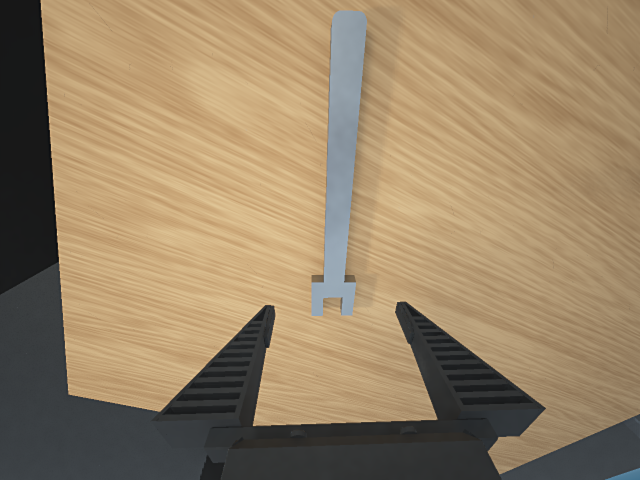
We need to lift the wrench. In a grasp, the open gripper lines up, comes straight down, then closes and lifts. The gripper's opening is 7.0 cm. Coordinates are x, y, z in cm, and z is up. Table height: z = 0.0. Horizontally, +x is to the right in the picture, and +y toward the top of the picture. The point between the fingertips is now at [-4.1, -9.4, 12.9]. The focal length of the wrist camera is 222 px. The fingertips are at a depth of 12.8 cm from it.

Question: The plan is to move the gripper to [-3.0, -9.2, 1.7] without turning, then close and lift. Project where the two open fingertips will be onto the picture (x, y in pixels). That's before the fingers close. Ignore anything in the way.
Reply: [303, 224] and [372, 223]

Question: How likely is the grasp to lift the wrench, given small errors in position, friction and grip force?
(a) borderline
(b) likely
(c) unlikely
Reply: c
